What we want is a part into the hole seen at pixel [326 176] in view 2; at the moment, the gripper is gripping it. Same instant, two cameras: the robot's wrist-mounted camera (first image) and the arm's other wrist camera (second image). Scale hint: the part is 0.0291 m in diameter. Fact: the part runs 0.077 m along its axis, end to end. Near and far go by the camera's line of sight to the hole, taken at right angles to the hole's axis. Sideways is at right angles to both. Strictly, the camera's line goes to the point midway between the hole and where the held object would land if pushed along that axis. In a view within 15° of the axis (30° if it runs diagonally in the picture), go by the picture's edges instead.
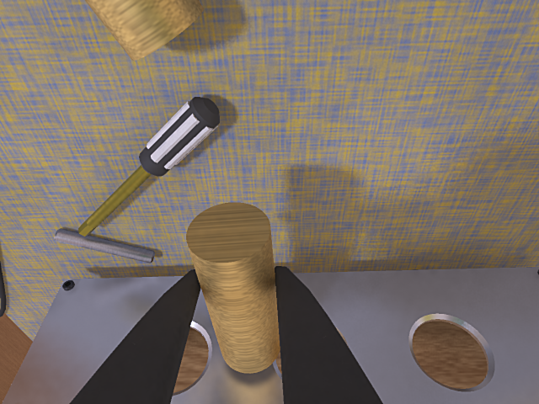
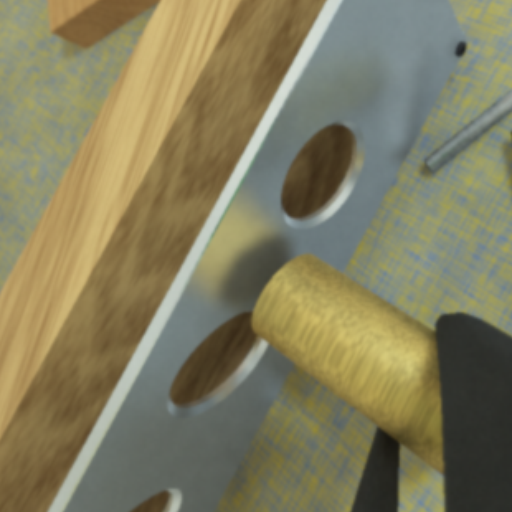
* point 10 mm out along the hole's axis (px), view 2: [350, 190]
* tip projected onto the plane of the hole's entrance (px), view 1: [251, 349]
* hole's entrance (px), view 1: [173, 355]
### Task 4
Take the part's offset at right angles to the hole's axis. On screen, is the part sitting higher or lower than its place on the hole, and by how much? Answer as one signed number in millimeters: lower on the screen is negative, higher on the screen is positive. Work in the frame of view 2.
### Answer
-37.3 mm
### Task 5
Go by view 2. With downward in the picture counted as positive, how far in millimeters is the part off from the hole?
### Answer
+37.3 mm
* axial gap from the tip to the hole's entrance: 0.69 cm
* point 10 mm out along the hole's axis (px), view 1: [168, 345]
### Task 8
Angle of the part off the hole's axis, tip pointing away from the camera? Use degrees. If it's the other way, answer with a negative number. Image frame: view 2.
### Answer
-1
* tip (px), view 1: [250, 343]
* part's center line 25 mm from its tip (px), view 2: [349, 336]
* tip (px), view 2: [287, 294]
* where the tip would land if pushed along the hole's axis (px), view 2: [272, 282]
